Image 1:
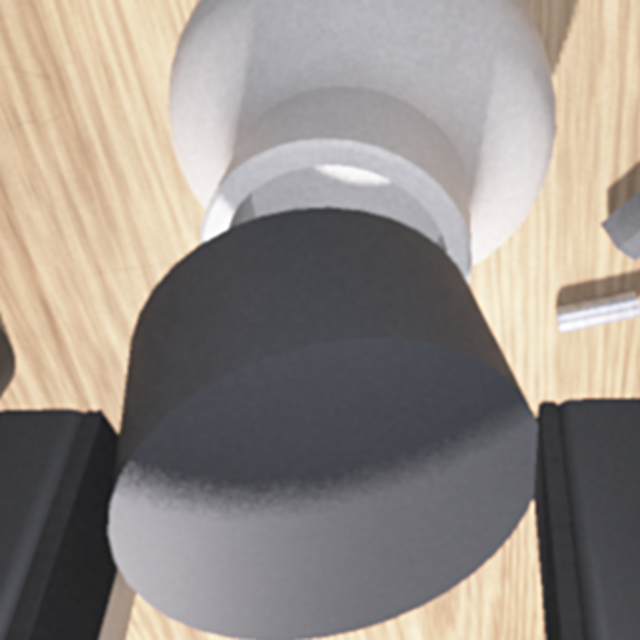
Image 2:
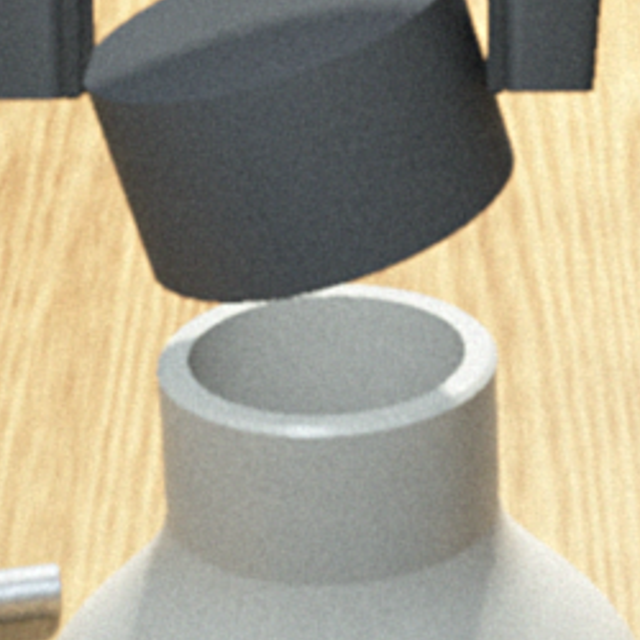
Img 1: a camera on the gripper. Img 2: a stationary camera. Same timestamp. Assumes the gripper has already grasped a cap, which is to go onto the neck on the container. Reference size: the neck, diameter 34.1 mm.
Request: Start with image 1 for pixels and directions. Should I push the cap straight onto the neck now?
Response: No. Swing the cap's back end 14.3° left and 4.6° to the far side, pivoting on its leading end. Shift the cap 2.5 mm to the near side. Then guide it straight on.
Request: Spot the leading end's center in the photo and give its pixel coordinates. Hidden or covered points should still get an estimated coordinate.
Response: (314, 355)
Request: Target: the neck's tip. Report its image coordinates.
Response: (337, 265)
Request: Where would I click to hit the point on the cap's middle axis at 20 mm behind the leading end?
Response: (340, 494)
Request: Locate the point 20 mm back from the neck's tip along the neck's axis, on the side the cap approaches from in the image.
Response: (313, 374)
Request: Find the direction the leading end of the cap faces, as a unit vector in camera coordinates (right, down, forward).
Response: [-0.28, -0.52, 0.81]
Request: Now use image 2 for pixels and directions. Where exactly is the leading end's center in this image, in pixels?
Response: (333, 211)
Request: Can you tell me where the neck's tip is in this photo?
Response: (326, 352)
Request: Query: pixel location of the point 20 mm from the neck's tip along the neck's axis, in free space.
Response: (319, 168)
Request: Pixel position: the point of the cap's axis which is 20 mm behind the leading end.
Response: (272, 30)
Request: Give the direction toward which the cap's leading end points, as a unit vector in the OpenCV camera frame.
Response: [0.28, 0.89, 0.35]
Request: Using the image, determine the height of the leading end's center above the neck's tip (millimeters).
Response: 14.4 mm
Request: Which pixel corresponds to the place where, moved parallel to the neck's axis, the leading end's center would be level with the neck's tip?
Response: (338, 342)
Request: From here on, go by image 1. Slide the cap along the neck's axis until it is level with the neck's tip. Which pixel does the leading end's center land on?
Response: (330, 280)
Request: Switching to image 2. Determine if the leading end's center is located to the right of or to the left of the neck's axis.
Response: right
